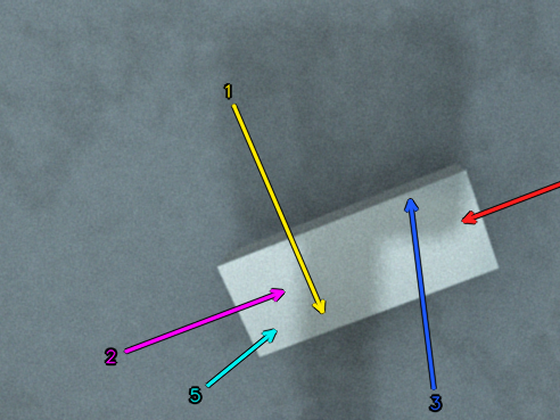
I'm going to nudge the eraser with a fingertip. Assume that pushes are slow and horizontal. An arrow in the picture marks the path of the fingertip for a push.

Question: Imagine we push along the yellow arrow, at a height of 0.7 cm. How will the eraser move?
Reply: It slides, and turns counterclockwise by about 50° (seen from above).
